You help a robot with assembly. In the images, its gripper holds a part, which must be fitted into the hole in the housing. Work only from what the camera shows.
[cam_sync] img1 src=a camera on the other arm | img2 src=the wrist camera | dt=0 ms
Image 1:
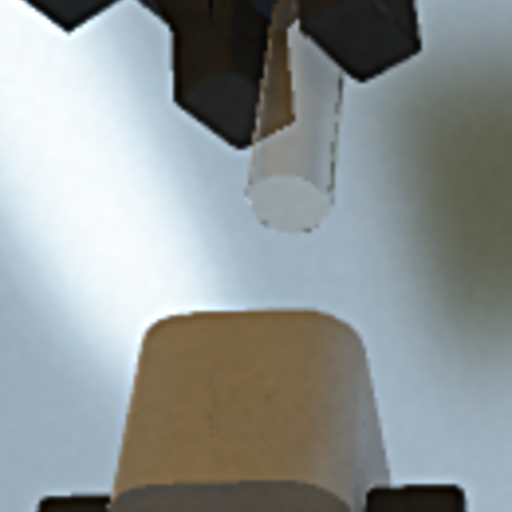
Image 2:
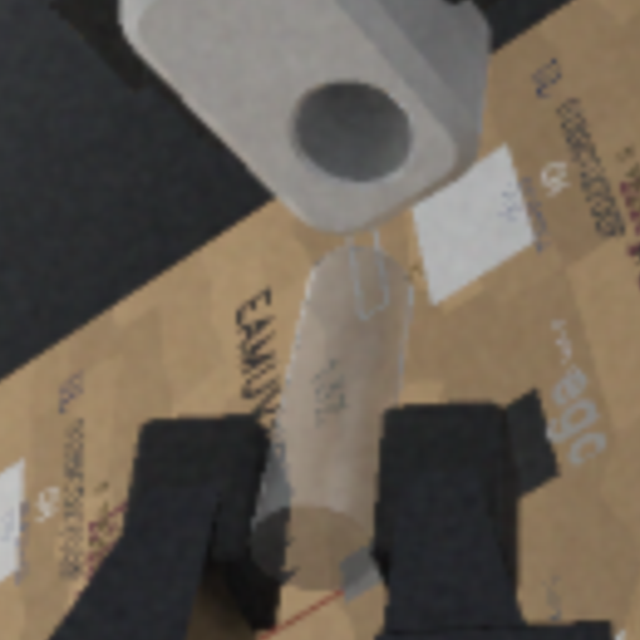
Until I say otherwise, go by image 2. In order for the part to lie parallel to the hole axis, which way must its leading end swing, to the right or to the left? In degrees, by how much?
0°
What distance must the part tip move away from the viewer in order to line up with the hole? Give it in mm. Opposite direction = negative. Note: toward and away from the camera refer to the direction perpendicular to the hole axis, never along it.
-2.6
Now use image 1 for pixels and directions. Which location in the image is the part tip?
[288, 205]
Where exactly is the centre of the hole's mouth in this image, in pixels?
[276, 366]
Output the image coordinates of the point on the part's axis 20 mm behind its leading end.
[301, 96]
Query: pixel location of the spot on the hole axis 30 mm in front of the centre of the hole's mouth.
[297, 185]
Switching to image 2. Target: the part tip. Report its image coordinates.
[362, 284]
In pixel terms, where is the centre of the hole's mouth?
[353, 136]
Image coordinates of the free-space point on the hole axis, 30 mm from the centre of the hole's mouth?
[316, 310]
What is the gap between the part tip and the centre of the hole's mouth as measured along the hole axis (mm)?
21.4 mm
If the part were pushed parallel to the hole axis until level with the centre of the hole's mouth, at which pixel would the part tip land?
[384, 164]
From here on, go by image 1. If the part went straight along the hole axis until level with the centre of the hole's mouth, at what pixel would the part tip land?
[272, 339]
